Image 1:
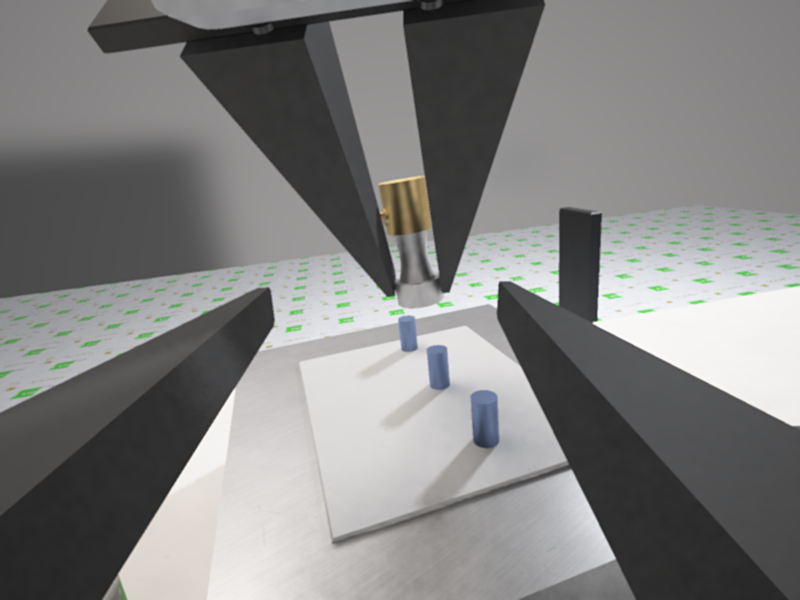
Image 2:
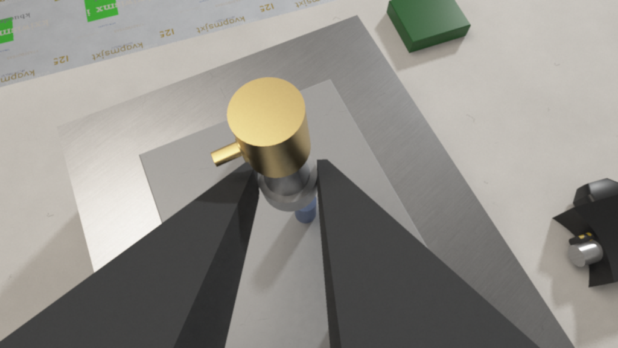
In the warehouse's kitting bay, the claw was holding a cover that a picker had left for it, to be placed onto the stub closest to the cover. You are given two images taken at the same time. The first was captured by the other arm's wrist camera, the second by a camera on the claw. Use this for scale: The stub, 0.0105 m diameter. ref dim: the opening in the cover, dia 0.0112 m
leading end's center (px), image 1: [421, 300]
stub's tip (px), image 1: [436, 349]
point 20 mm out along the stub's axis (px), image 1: [433, 311]
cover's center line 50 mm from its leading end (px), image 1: [403, 192]
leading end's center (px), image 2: [290, 184]
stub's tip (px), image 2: [304, 200]
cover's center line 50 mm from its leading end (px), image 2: [269, 120]
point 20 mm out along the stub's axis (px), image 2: [304, 184]
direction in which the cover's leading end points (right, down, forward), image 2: [0.07, 0.37, 0.93]
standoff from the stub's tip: 26 mm
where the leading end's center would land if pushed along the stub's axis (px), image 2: [293, 205]
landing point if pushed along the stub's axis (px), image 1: [425, 351]
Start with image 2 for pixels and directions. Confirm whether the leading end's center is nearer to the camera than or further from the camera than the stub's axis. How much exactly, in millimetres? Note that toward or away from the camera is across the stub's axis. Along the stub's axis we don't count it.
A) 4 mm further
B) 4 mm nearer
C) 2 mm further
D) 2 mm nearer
D
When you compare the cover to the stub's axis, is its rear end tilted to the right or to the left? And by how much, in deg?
left, 4°
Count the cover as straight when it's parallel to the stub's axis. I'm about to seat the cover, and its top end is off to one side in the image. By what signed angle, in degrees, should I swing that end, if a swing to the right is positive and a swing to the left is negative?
4°
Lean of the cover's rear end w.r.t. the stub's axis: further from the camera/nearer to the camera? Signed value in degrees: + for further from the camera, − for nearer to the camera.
0
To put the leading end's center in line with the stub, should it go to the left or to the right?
right
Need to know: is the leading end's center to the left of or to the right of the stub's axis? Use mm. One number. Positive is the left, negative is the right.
5
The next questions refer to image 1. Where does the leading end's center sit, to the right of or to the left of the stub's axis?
left
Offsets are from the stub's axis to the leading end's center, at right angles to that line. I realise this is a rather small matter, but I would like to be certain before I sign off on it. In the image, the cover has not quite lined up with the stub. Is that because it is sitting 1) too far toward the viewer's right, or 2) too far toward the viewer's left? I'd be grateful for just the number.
2
